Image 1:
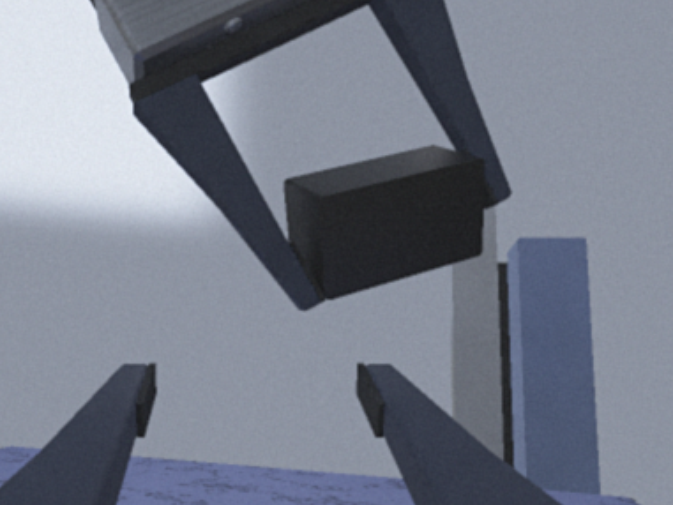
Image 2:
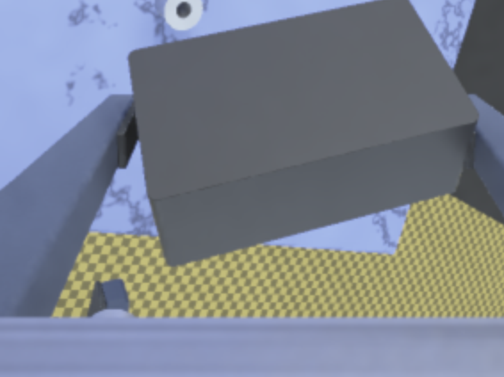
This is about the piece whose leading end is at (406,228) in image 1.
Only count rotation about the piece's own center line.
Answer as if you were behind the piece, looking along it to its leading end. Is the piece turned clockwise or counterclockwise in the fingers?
Counterclockwise

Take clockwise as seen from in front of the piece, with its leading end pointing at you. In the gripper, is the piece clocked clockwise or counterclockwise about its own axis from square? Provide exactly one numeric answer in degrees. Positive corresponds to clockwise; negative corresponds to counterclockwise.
15
